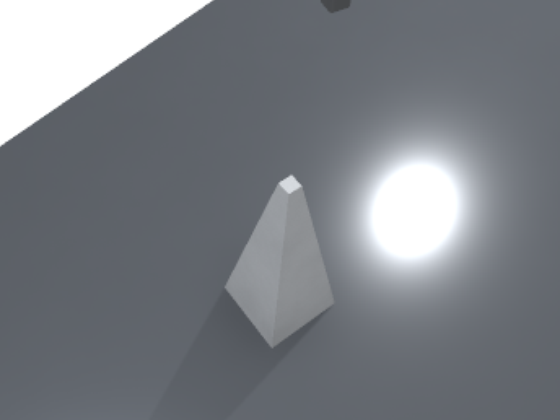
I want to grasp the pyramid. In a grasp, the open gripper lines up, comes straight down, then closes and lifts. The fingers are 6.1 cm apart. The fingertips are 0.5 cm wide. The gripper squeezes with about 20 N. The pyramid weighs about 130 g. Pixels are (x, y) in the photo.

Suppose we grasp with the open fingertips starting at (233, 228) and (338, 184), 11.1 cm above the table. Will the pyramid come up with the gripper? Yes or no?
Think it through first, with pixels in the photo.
Way in: clear.
The fingers overlap it by 2.0 cm from their tips.
Width at the pads: 1.5 cm
Once gripped, the pads press on it about 15° from head-on.
Weight: about 130 g
Center of mass: (281, 269), 0.1 cm horizontally from the middle of where it's gripped
The pads can hold that.
Answer: Yes
